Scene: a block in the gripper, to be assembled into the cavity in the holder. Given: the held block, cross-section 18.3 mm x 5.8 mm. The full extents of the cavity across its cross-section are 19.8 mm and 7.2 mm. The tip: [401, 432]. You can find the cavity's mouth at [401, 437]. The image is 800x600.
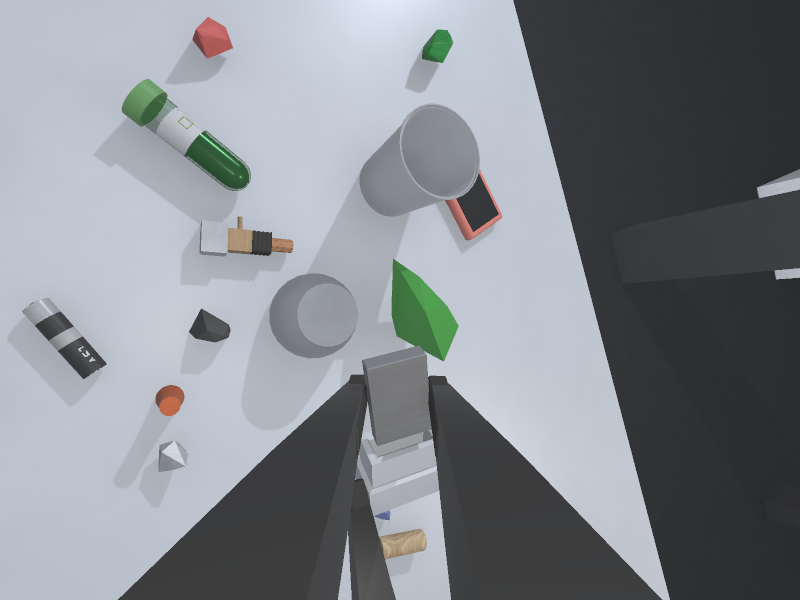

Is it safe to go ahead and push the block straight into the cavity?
No. Swing the block's back end 6° to the right and 5° nearer to the camera, pivoting on its tip. Twist it 4° anticlockwise, as seen from its back end. Then guide it straight in.
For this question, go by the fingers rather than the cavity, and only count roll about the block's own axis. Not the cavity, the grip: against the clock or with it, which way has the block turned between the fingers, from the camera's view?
against
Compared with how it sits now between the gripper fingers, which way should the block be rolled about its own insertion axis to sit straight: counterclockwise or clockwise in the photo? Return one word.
clockwise
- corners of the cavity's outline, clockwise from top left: [369, 438], [424, 421], [433, 436], [377, 455]
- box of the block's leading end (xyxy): [372, 419, 431, 447]
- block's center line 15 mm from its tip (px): [398, 395]
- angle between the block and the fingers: 78°
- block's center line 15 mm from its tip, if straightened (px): [402, 397]
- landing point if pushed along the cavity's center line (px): [401, 437]
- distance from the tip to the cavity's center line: 0.1 mm
